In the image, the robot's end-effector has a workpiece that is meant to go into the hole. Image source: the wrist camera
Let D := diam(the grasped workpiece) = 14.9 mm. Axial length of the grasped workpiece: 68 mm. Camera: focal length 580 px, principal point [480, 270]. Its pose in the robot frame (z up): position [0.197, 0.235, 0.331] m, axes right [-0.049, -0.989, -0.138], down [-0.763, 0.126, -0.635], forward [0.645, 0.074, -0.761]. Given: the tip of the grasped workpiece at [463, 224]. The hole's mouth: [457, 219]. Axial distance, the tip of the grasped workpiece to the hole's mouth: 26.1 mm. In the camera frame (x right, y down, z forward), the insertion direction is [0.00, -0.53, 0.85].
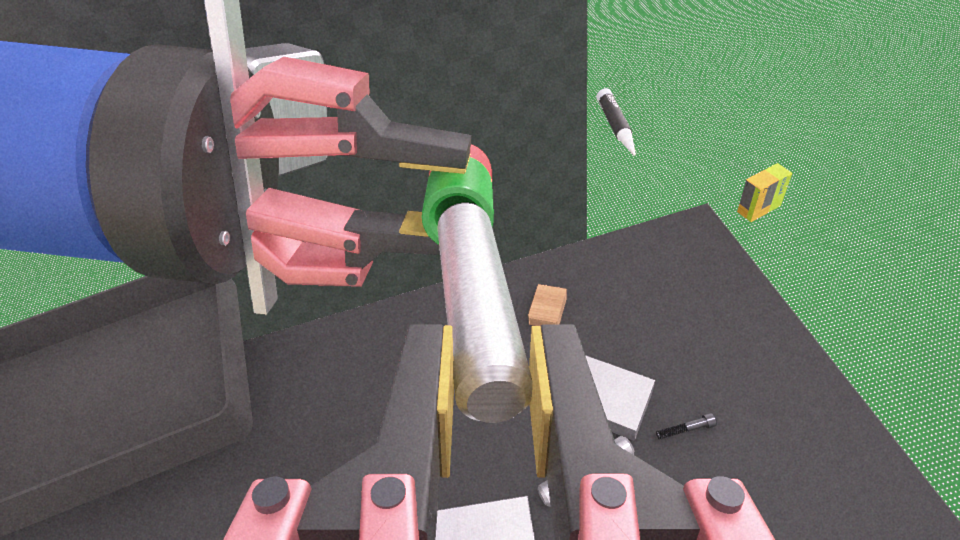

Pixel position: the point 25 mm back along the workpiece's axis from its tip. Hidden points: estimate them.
[472, 273]
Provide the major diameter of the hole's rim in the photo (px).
47
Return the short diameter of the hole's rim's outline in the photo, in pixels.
42
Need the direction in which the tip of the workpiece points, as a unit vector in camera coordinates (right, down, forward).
[-0.11, -0.55, 0.83]
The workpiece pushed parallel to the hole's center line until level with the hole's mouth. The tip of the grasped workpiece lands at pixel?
[465, 186]
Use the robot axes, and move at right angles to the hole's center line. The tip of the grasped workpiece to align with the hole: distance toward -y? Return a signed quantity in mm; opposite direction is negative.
-4.4
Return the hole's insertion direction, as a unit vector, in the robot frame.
[0.95, 0.00, -0.31]
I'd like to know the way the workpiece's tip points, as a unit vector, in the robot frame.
[0.96, 0.10, -0.27]
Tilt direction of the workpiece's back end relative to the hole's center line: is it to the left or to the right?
Right
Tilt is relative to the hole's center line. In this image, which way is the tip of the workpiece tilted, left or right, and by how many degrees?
Left, 6 degrees
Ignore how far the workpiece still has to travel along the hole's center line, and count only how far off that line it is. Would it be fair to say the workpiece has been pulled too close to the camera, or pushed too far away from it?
pulled
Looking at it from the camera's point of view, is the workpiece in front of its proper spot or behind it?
front
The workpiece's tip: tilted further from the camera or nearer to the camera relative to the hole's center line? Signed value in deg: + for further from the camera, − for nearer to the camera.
-1
